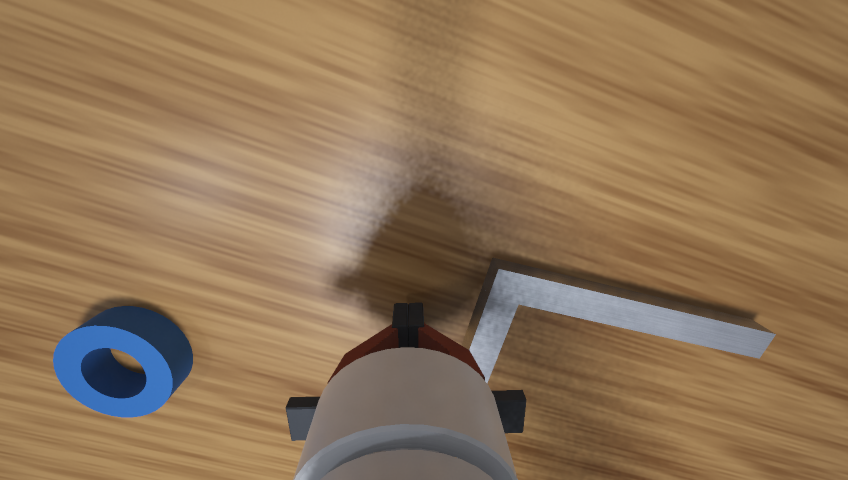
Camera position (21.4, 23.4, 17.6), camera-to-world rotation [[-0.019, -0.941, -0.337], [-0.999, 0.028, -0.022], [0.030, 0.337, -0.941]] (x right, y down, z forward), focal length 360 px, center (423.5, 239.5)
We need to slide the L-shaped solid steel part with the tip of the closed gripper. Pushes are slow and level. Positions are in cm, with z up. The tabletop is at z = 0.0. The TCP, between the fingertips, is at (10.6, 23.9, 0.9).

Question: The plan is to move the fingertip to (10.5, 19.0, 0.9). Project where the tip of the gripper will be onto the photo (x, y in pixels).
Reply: (498, 322)

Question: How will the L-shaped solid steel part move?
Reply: It slides along with almost no turn.

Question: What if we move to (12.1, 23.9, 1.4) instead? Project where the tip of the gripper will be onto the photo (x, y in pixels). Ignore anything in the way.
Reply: (408, 305)
